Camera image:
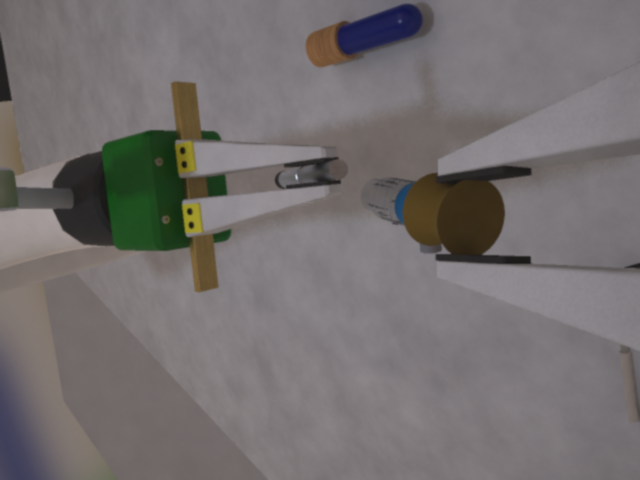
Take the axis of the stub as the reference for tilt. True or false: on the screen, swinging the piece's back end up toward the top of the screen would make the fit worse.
False
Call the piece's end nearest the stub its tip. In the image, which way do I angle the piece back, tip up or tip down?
Tip down
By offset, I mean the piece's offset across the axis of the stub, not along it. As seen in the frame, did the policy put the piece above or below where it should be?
Below
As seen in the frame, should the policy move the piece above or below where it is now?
Above
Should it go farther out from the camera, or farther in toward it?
Farther in toward the camera, 5.2 mm.
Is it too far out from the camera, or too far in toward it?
Too far out from the camera, 5.2 mm.
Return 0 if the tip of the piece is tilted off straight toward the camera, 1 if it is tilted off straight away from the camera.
0
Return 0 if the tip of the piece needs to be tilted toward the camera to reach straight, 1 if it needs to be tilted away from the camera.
1
